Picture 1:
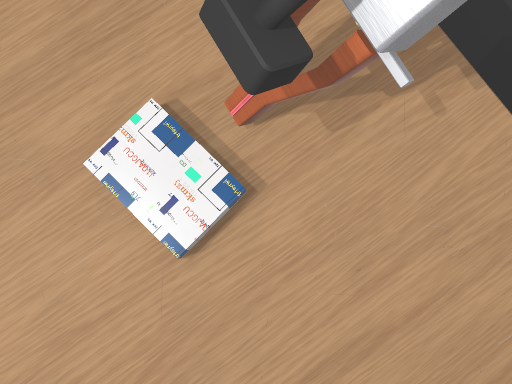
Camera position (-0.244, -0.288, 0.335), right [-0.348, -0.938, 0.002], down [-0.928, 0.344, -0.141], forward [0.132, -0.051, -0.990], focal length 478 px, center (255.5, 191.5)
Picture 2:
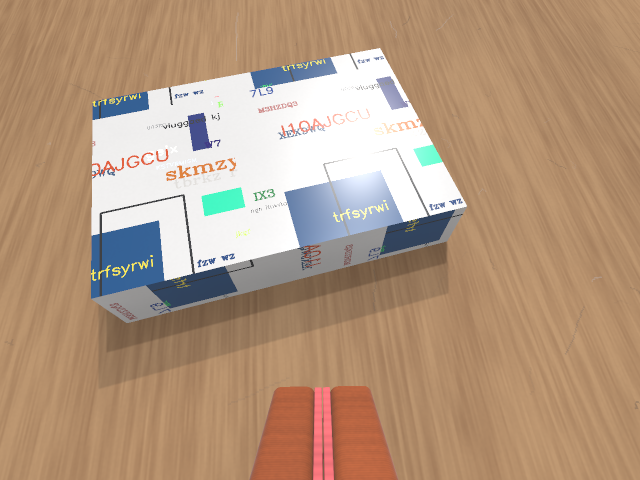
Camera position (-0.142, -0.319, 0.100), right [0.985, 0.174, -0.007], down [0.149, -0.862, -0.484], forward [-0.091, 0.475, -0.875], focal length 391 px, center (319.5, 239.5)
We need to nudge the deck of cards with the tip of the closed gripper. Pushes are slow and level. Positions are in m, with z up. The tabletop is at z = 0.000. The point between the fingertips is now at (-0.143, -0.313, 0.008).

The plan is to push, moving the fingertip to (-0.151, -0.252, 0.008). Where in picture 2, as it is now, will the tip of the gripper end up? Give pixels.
(332, 189)

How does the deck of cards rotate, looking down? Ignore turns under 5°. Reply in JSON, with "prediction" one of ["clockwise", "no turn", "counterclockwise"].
{"prediction": "counterclockwise"}

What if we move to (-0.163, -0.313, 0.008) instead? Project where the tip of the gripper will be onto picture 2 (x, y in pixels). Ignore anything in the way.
(232, 401)

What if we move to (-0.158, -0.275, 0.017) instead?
(289, 238)

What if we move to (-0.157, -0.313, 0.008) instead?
(260, 407)
